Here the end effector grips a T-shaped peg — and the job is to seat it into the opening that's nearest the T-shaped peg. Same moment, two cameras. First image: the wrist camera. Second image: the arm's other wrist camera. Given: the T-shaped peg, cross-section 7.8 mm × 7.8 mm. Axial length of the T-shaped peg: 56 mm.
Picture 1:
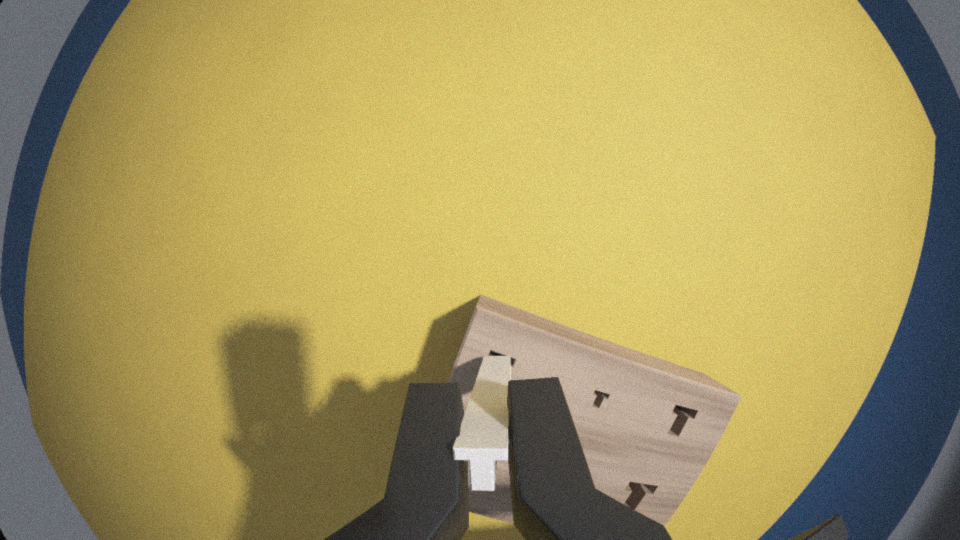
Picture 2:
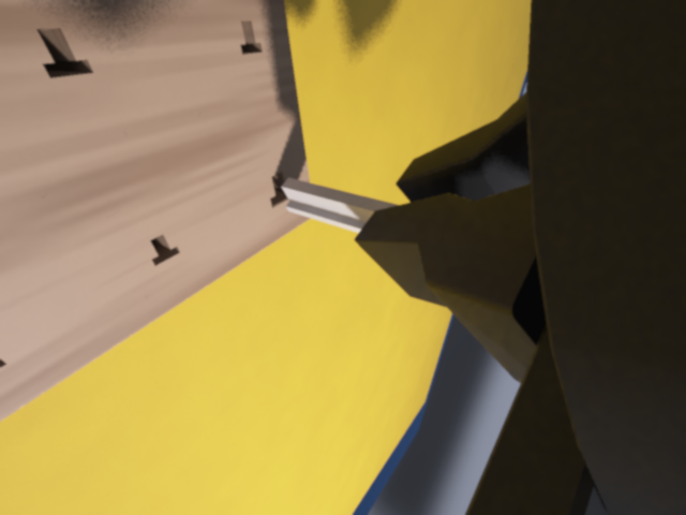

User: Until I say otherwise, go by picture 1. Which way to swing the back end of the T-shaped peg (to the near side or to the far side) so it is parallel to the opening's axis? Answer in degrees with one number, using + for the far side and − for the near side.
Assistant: 2.3
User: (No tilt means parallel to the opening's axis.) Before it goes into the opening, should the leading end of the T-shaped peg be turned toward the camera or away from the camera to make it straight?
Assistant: toward
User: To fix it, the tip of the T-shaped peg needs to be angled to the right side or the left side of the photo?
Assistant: It needs to be angled to the left side.
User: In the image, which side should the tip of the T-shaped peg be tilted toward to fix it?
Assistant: Left
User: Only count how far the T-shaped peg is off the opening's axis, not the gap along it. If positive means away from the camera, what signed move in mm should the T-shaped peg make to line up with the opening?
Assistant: +0.7 mm
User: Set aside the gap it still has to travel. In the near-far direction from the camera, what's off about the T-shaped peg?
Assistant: It's too near the camera.
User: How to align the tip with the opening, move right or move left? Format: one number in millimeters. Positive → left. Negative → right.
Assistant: -0.1
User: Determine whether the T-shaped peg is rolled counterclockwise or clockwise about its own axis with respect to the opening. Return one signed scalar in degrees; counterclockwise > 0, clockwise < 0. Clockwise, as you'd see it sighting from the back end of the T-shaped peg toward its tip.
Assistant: 22.7
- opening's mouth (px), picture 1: [498, 367]
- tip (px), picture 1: [497, 368]
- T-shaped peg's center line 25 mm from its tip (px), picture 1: [492, 398]
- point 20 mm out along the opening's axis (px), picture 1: [498, 391]
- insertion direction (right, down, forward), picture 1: [0.02, -0.03, 1.00]
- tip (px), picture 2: [289, 191]
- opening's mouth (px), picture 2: [280, 188]
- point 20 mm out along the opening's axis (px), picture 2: [335, 203]
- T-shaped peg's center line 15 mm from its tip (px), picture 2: [332, 203]
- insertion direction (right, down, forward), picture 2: [-0.81, -0.31, 0.49]
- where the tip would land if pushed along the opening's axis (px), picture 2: [281, 189]
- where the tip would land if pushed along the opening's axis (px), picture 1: [497, 364]
